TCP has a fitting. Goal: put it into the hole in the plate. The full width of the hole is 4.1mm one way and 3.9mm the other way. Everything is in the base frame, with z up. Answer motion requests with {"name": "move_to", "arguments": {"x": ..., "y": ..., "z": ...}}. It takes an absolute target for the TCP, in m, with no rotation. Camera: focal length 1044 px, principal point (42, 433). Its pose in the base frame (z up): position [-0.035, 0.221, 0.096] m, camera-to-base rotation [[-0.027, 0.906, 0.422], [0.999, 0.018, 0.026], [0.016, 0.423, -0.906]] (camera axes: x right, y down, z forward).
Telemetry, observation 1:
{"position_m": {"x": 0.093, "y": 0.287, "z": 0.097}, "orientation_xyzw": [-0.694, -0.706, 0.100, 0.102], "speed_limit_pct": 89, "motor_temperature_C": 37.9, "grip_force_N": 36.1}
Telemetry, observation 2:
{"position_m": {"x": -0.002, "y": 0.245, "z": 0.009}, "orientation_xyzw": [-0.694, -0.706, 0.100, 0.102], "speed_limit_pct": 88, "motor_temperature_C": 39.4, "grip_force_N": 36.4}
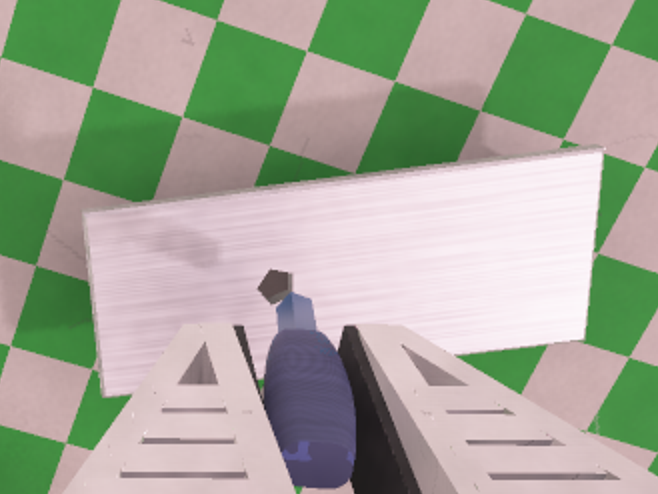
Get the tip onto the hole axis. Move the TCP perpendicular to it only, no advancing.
{"name": "move_to", "arguments": {"x": -0.002, "y": 0.245, "z": 0.009}}
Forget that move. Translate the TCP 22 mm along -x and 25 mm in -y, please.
{"name": "move_to", "arguments": {"x": -0.024, "y": 0.220, "z": 0.009}}
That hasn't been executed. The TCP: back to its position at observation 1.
{"name": "move_to", "arguments": {"x": 0.093, "y": 0.287, "z": 0.097}}
